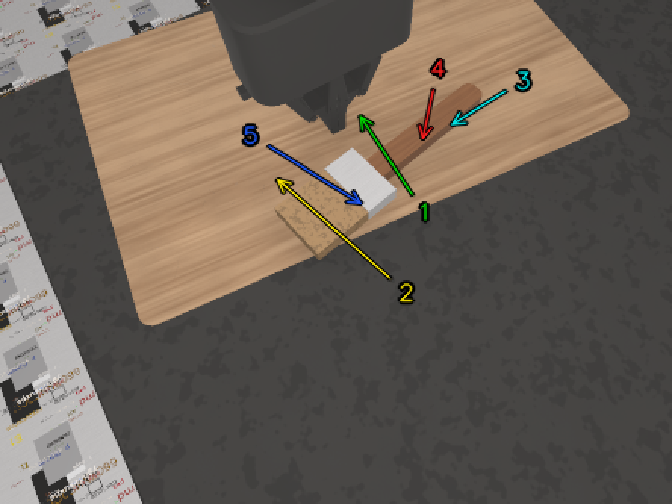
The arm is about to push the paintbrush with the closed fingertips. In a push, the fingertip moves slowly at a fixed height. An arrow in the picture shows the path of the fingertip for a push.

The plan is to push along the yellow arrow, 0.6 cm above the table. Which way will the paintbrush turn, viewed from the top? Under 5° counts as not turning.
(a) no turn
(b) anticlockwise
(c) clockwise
c
